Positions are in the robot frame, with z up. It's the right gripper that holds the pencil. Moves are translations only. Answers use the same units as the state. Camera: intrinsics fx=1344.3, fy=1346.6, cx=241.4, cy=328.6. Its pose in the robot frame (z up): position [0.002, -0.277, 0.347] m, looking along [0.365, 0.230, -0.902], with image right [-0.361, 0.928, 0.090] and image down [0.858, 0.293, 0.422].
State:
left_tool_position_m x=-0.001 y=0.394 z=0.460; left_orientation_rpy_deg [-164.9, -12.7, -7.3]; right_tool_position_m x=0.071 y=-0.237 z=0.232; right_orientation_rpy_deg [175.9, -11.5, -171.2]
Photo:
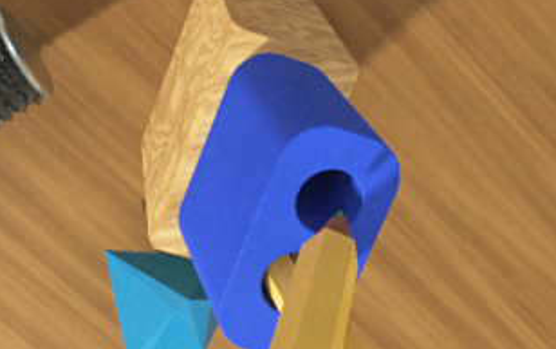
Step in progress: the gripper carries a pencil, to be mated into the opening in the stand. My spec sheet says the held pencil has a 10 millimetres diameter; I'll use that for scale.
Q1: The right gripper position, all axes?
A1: x=0.071 y=-0.237 z=0.232

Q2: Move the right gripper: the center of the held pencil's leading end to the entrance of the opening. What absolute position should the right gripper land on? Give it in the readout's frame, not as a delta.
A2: x=0.071 y=-0.238 z=0.227
